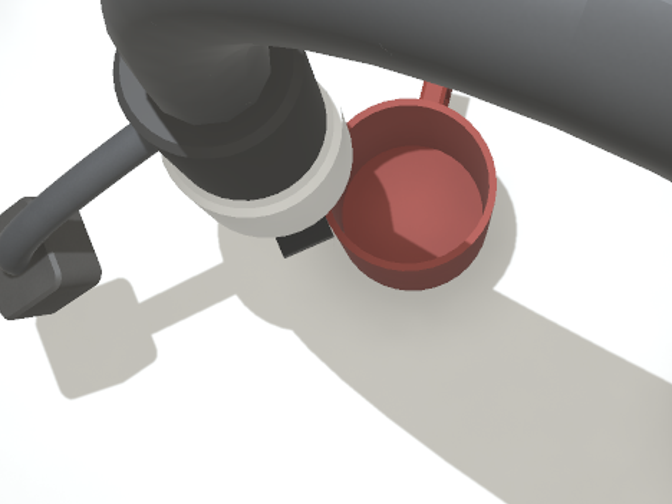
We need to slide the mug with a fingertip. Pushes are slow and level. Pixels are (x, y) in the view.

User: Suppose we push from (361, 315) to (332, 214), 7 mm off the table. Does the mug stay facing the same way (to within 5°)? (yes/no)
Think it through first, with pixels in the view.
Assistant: In the view, it goes mostly up.
The center of mass is at (413, 192). Projected to the push's height, it's at (415, 202).
The push's line passes left of the center of mass.
Pushing up, left of the center of mass, turns it clockwise.
Answer: no
